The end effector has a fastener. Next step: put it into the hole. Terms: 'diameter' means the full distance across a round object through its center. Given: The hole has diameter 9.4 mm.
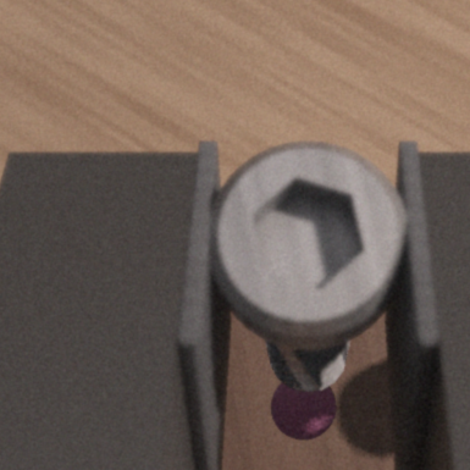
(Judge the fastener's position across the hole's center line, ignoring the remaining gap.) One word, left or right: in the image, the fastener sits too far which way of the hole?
right
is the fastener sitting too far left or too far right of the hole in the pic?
too far right
